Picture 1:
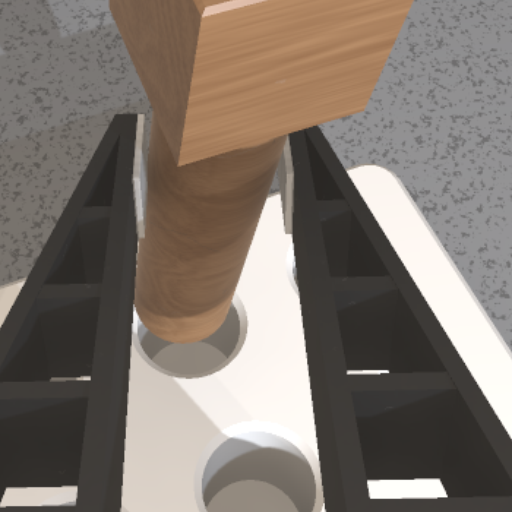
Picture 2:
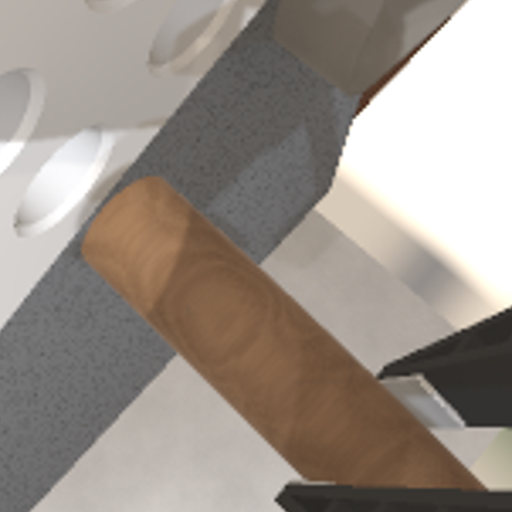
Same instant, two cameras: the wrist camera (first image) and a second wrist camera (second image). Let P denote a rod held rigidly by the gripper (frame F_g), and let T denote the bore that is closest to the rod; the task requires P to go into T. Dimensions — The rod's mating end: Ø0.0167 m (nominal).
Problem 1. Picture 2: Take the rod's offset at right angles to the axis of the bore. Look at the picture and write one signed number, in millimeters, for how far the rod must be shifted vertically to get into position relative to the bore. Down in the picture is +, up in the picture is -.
+1.2 mm

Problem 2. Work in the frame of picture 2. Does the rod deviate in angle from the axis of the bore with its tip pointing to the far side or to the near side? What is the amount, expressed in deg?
far side, 8 deg
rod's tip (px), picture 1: (181,296)
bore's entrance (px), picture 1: (188,323)
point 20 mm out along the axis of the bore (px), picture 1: (187,268)
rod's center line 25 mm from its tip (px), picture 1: (195,235)
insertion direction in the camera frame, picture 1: [0.01, 0.60, 0.80]
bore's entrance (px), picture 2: (65,181)
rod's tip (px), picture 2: (125,220)
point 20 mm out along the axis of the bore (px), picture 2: (164,264)
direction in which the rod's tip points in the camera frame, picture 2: [-0.66, -0.70, 0.29]
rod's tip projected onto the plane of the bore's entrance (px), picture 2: (69,175)
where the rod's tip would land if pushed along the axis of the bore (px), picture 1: (182,326)

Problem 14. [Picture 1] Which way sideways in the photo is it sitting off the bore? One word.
left

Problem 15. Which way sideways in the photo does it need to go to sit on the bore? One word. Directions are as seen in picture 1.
right
